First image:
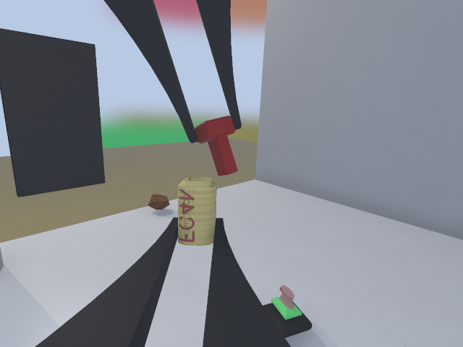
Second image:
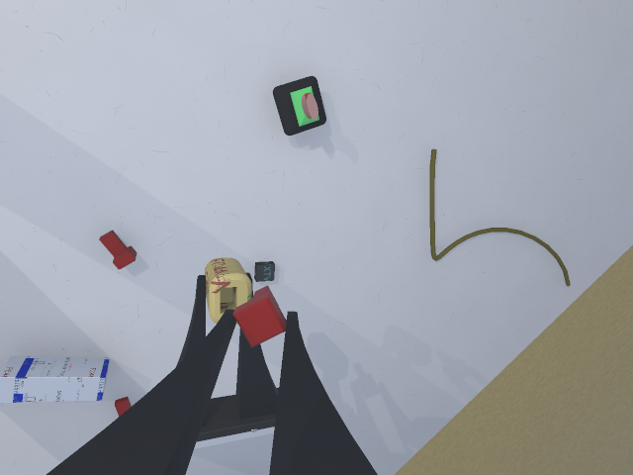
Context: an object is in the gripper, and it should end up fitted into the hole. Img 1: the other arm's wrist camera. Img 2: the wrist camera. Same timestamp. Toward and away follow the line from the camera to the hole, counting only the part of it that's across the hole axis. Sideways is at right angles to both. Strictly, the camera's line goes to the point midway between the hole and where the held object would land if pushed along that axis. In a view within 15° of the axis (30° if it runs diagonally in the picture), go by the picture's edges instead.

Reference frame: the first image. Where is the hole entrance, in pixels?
(195, 179)

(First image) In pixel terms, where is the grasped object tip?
(227, 173)

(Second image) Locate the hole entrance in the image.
(228, 300)

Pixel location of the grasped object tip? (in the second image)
(267, 298)

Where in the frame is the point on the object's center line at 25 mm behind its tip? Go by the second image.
(260, 320)

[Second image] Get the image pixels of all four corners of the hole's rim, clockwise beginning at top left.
(220, 287), (237, 286), (236, 312), (220, 313)

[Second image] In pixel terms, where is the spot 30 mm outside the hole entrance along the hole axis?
(239, 329)

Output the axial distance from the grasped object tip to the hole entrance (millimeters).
3 mm

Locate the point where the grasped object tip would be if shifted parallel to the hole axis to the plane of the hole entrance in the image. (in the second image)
(265, 296)

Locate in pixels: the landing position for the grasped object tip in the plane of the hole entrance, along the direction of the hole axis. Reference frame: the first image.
(227, 179)

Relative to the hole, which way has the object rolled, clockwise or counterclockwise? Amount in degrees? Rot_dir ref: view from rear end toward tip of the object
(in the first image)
Counterclockwise, 29.2°

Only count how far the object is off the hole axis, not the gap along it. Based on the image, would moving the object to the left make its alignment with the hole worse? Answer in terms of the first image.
No

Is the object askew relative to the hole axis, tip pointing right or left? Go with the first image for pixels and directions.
Right

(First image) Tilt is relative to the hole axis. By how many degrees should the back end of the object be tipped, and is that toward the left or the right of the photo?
18.2°, toward the right.

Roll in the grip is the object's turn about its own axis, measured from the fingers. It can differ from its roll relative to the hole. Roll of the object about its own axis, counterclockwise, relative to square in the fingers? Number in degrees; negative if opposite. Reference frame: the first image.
29.2

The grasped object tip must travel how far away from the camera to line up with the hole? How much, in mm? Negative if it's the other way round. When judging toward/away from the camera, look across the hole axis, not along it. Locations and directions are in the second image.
-6

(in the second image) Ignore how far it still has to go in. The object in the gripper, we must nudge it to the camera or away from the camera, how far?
To the camera, 6 mm.

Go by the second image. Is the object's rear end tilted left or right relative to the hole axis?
Left

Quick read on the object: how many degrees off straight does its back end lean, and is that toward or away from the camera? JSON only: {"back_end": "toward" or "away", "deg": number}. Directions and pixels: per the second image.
{"back_end": "toward", "deg": 9.1}
